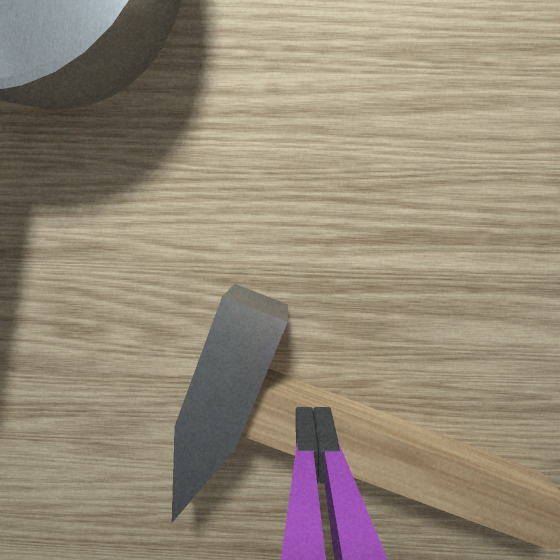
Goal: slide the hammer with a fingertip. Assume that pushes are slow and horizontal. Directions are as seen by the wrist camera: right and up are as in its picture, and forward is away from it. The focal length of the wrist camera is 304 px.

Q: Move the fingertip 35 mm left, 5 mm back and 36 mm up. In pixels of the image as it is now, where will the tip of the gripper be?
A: [236, 346]

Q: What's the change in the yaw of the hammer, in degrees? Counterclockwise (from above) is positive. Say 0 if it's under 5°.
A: 25
